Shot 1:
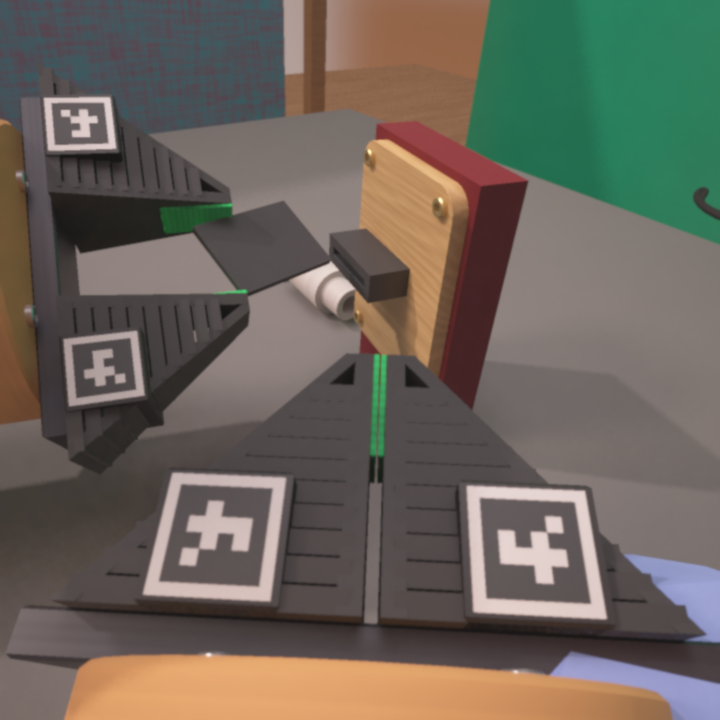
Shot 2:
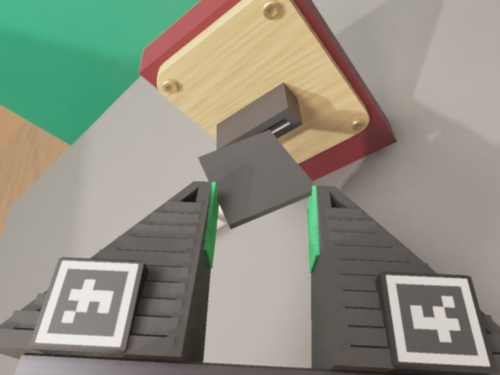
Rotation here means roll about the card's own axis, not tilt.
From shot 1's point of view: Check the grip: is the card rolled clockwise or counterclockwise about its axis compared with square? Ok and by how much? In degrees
13° counterclockwise
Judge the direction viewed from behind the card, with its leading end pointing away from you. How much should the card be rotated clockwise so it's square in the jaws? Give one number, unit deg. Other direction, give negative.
13
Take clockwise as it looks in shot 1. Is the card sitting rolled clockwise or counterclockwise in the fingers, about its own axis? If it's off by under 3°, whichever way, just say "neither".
Counterclockwise
